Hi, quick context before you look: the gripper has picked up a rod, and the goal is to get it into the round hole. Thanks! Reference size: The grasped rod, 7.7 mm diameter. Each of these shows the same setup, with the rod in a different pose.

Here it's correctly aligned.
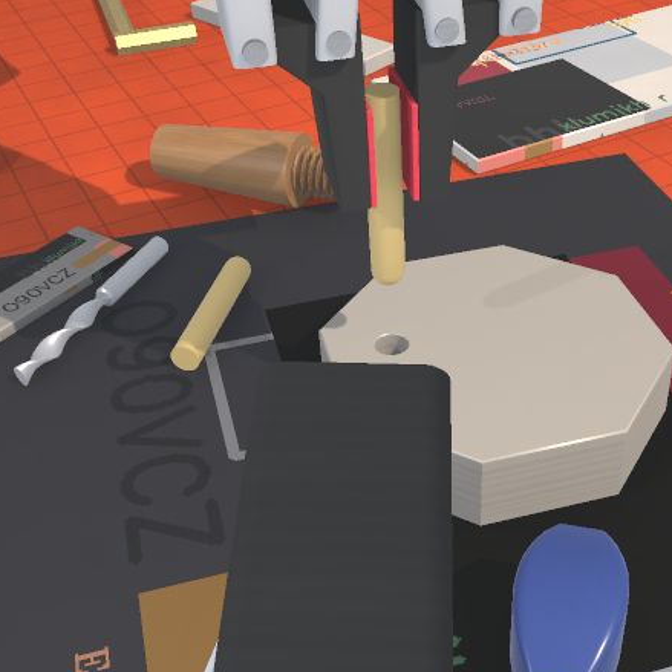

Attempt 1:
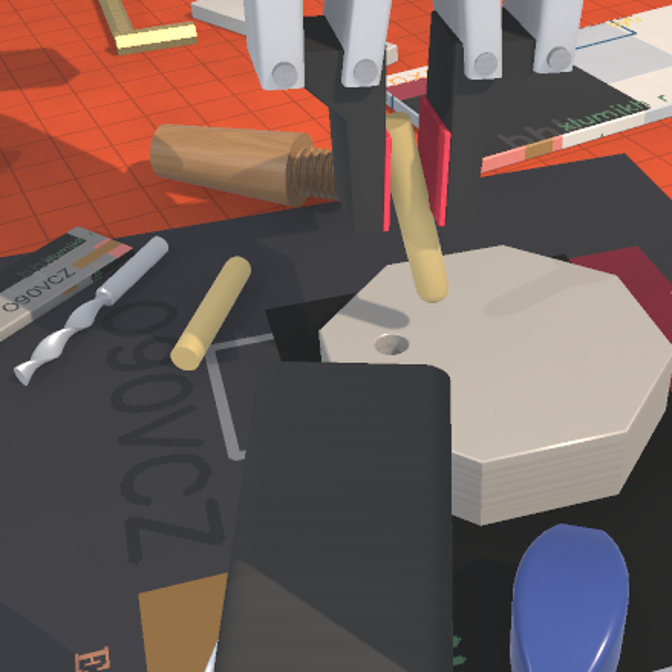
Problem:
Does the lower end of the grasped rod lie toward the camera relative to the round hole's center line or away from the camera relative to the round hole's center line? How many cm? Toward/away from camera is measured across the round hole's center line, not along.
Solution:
Away, 0.3 cm
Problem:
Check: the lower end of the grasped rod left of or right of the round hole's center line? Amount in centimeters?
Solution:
Right, 1.1 cm
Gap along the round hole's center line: 1.0 cm

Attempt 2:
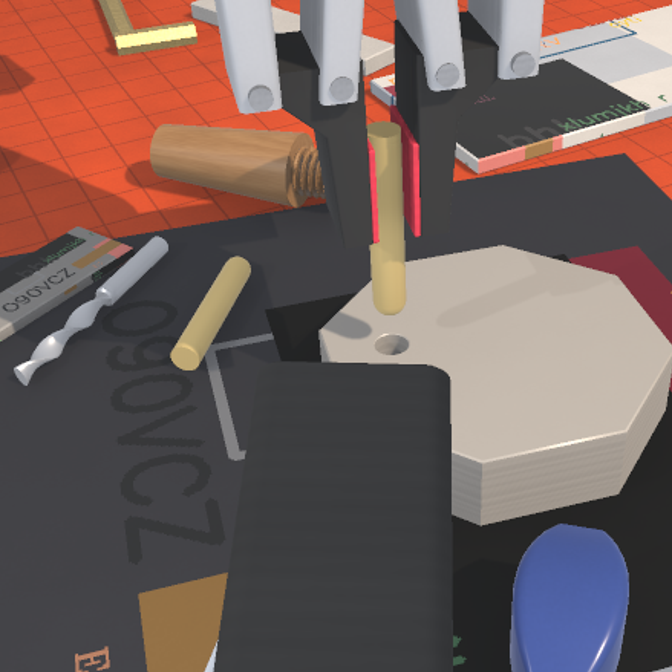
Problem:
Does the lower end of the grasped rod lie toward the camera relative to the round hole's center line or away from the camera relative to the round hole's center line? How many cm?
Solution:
0.0 cm
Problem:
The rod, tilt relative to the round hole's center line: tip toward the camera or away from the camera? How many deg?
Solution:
0 deg
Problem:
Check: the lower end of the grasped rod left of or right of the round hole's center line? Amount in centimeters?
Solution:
0.0 cm
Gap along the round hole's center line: 0.9 cm

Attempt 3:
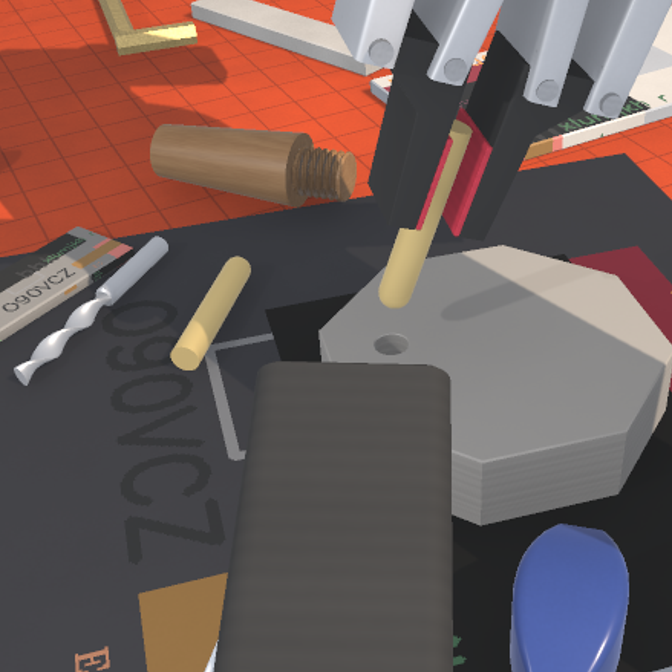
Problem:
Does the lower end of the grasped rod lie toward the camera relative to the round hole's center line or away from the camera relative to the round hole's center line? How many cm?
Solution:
Away, 0.2 cm
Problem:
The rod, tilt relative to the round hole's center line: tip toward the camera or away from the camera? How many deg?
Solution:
Toward, 4 deg
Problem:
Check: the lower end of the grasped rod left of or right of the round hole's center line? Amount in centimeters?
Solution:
0.0 cm
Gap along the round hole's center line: 0.9 cm

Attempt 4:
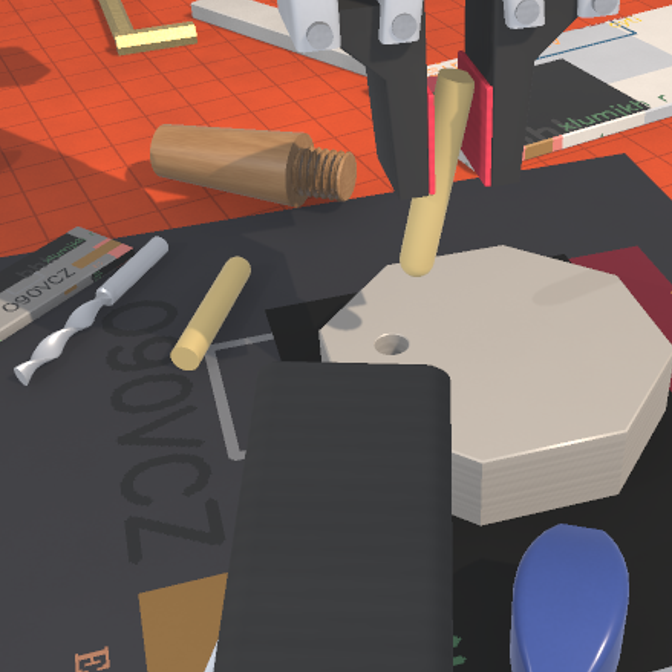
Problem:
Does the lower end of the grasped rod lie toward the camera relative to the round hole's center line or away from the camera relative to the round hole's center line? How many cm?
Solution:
Toward, 0.3 cm
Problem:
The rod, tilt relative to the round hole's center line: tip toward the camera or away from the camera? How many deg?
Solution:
Toward, 3 deg
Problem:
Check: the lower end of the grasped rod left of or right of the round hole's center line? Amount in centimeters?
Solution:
Right, 0.6 cm
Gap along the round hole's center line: 2.2 cm
